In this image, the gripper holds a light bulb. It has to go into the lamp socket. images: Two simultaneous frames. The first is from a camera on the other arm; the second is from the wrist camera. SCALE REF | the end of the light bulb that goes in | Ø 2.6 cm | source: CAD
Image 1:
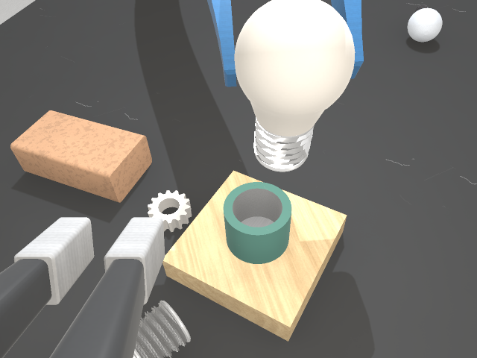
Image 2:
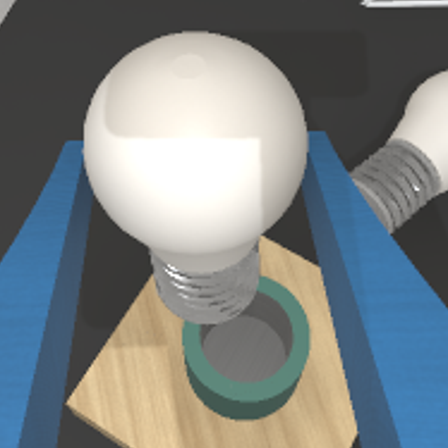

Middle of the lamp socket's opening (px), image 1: (257, 207)
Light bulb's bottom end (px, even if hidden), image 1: (280, 151)
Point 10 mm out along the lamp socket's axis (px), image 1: (257, 195)
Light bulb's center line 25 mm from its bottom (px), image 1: (285, 114)
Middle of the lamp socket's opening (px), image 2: (246, 334)
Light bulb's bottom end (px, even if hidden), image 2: (207, 278)
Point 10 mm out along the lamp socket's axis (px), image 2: (247, 324)
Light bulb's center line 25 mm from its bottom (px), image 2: (202, 223)
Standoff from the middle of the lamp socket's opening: 42.8 mm
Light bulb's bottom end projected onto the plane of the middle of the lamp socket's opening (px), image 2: (208, 329)
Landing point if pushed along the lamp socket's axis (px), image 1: (277, 208)

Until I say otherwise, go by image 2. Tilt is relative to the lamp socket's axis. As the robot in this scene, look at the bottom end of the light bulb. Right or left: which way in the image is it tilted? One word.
right

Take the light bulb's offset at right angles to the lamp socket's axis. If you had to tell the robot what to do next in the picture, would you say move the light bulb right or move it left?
I'd say move it right.

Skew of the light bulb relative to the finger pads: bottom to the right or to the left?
Right

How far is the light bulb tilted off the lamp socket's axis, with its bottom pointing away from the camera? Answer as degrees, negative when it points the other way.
-8

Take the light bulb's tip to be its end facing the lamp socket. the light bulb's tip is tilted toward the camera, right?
yes

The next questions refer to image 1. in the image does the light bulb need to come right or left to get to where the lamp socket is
left

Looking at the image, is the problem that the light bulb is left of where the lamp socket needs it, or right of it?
It's right of it.

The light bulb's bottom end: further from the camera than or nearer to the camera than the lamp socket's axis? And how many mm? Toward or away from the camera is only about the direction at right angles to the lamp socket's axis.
0.6 mm nearer

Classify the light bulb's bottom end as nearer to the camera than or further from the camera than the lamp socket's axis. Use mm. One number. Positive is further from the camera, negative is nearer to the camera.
-0.6
